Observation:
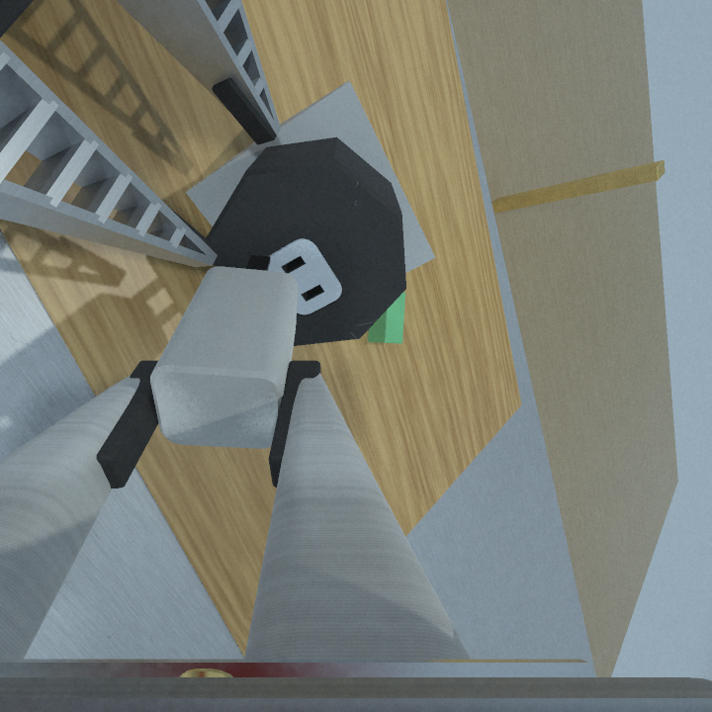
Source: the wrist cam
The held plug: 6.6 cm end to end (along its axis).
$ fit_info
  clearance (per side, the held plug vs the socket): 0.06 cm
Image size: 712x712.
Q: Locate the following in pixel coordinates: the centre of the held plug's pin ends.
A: (261, 274)

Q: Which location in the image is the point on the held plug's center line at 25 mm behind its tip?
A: (249, 312)

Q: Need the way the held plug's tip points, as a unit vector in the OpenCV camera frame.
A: [-0.04, -0.59, 0.81]

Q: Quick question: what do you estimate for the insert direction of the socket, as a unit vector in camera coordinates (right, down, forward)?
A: [-0.01, -0.57, 0.82]

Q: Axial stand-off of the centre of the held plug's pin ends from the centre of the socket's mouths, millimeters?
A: 7.6 mm

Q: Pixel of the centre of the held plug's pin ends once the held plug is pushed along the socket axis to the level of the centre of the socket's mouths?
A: (264, 265)

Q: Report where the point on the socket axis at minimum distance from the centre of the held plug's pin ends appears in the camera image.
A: (301, 288)

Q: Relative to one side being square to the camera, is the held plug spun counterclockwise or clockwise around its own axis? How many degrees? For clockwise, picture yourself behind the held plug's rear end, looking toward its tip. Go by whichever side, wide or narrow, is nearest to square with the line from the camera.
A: 15° counterclockwise

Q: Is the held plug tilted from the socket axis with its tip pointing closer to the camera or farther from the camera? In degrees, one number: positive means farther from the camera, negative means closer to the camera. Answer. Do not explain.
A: -1

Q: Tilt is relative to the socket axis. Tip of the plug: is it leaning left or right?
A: Left.

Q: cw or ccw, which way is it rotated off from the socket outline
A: cw

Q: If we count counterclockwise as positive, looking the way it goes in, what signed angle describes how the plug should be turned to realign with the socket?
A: 37°

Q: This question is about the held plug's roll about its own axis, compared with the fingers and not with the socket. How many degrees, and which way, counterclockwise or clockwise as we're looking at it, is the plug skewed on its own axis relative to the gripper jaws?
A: 7 degrees clockwise

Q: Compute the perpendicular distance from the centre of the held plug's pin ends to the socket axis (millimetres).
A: 14.3
